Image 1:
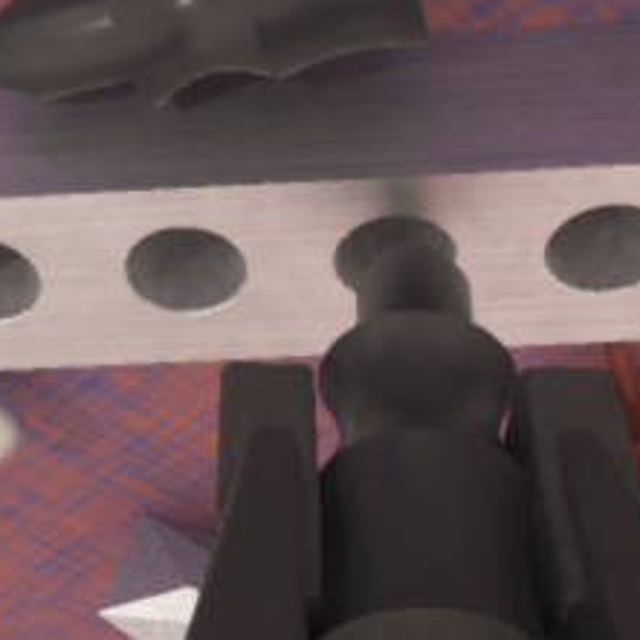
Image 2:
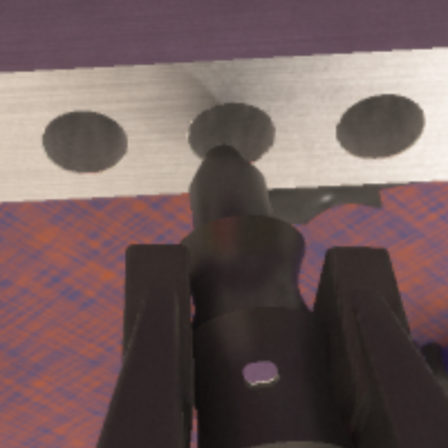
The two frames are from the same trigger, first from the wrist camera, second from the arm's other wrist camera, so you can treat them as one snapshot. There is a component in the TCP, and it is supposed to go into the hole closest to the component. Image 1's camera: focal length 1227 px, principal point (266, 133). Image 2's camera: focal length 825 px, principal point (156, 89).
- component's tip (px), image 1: (411, 253)
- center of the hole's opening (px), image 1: (394, 261)
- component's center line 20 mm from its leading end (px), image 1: (416, 384)
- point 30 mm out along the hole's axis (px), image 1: (420, 482)
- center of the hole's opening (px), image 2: (231, 136)
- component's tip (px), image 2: (221, 156)
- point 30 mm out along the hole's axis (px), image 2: (246, 284)
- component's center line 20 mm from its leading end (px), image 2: (239, 257)
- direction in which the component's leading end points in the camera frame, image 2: [-0.07, -0.69, 0.72]
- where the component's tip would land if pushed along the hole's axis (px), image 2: (221, 149)
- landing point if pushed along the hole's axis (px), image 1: (410, 242)
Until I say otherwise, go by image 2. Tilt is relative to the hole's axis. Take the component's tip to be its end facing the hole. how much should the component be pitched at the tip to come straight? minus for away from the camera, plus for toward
-4.7°
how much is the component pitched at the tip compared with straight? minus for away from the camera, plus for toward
+4.7°
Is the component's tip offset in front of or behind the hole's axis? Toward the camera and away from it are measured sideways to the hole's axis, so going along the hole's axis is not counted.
behind
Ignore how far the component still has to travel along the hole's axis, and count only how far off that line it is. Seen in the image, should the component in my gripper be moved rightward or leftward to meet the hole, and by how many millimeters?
Rightward, 2 mm
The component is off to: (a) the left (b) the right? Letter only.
a
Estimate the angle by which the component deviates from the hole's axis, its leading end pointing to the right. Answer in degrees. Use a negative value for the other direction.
-3.5
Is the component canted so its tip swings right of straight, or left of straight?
Left
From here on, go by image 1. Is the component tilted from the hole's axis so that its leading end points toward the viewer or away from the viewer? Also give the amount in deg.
4.8° away
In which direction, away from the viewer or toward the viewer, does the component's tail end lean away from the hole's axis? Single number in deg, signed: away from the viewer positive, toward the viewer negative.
-4.8
